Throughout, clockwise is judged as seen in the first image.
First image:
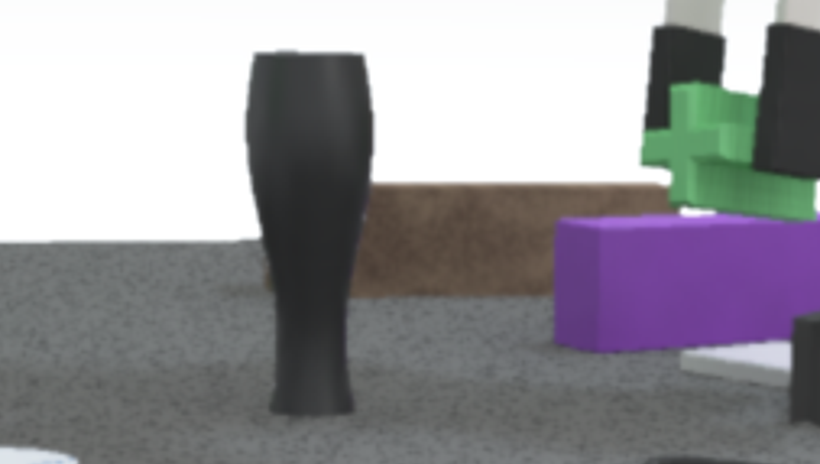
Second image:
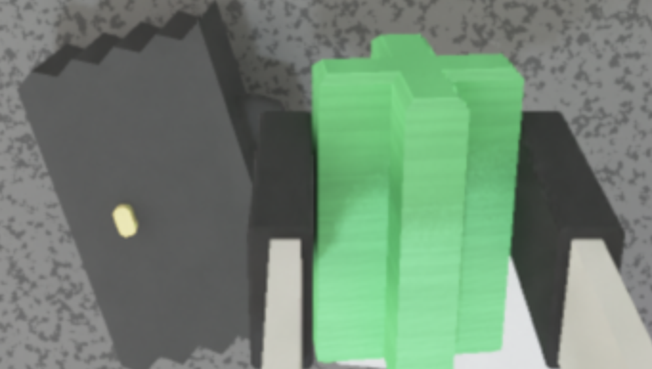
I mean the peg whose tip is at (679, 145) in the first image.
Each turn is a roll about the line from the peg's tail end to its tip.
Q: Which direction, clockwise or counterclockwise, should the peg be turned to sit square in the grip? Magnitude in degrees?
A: clockwise, 6°

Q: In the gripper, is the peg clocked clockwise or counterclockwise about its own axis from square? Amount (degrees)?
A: counterclockwise, 6°
